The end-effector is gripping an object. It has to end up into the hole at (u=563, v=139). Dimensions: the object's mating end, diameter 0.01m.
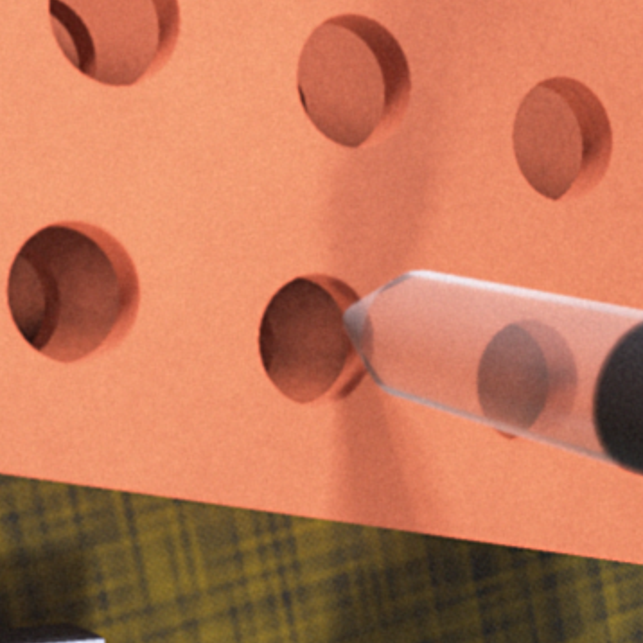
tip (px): (355, 319)
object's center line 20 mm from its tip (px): (503, 357)
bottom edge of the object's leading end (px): (356, 334)
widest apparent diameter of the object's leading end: 30 px
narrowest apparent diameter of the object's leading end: 25 px
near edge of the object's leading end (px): (342, 322)
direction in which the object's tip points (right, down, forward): [-0.42, -0.22, 0.88]
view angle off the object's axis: 33°
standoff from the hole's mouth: 1.3 mm
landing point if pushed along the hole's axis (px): (347, 320)
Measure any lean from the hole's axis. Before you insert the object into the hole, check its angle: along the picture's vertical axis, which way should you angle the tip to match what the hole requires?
Down
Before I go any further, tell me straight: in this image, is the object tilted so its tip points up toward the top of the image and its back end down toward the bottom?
Yes
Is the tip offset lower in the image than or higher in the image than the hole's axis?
lower
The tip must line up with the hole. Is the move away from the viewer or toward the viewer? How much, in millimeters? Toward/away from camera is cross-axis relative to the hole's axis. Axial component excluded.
24.2 mm away
